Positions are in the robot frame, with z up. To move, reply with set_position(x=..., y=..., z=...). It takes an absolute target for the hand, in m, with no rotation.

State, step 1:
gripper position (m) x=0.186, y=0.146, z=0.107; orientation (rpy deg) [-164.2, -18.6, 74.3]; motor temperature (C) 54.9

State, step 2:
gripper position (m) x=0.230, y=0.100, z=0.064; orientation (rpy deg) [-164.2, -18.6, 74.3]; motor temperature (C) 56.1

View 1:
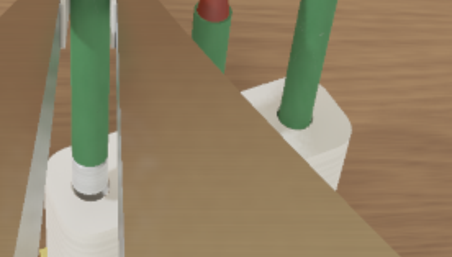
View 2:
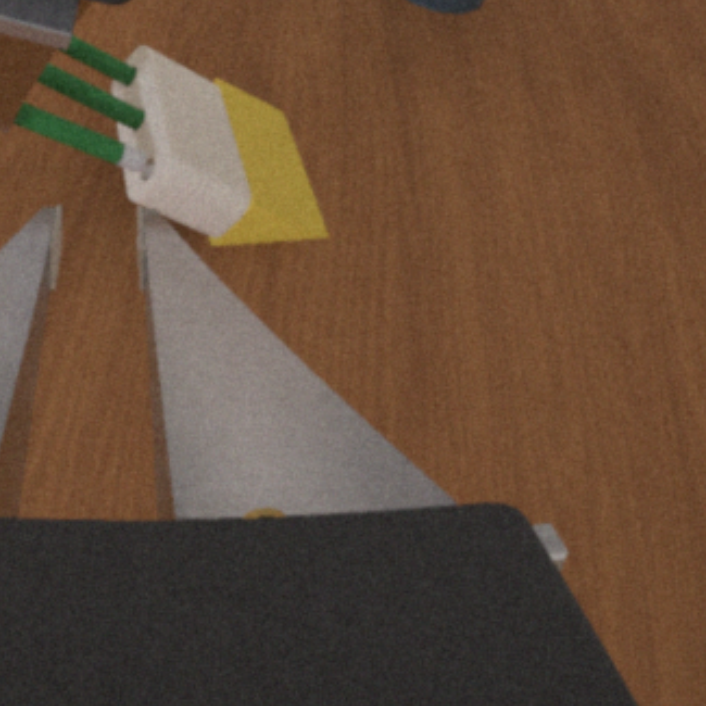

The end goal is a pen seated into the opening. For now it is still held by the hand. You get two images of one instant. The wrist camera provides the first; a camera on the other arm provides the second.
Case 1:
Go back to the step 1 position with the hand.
set_position(x=0.186, y=0.146, z=0.107)
